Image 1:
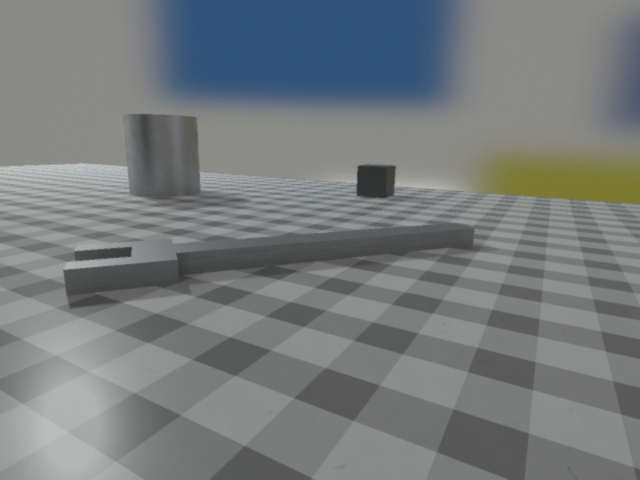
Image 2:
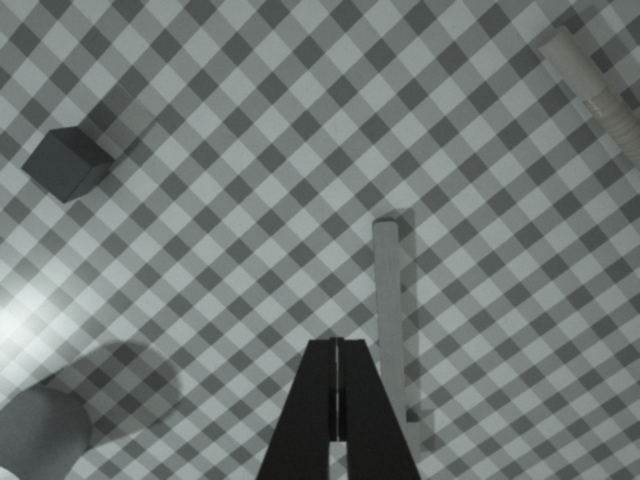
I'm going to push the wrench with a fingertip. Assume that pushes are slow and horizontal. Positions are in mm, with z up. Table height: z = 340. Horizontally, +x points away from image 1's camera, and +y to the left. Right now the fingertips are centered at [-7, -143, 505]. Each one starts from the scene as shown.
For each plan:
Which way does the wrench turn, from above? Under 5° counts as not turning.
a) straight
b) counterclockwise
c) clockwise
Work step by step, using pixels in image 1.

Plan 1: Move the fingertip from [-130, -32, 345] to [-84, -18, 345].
Center of mass: [289, 249]
Path: [185, 291] to [188, 251]
Looking along the push, its line passes 43 mm left of the center of mass.
Pushing on the left turns it clockwise.
Answer: c

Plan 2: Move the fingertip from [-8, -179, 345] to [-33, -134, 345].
Center of mass: [289, 249]
Path: [492, 224] to [430, 231]
The line of the push goes through the center of mass.
That leaves almost no lever to turn it.
Answer: a

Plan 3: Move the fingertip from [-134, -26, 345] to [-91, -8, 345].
Center of mass: [289, 249]
Path: [160, 295] to [155, 255]
Looking along the push, its line passes 55 mm left of the center of mass.
Pushing on the left turns it clockwise.
Answer: c

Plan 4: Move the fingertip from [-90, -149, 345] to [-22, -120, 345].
Center of mass: [289, 249]
Path: [502, 262] to [399, 226]
Looking along the push, its line passes 75 mm right of the center of mass.
Pushing on the right turns it counterclockwise.
Answer: b

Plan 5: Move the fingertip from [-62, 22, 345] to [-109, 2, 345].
Center of mass: [289, 249]
Path: [117, 238] to [110, 269]
Looking along the push, its line passes 71 mm right of the center of mass.
Pushing on the right turns it counterclockwise.
Answer: b

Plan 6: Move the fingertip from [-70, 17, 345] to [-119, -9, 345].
Center of mass: [289, 249]
Path: [121, 242] to [128, 279]
Looking along the push, its line passes 66 mm right of the center of mass.
Pushing on the right turns it counterclockwise.
Answer: b

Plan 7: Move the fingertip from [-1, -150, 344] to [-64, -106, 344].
Center of mass: [289, 249]
Path: [441, 222] to [388, 245]
Looking along the push, its line passes 31 mm left of the center of mass.
Pushing on the left turns it clockwise.
Answer: c

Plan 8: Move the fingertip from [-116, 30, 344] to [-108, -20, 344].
Center of mass: [289, 249]
Path: [20, 275] to [172, 271]
Looking along the push, its line passes 27 mm right of the center of mass.
Pushing on the right turns it counterclockwise.
Answer: b
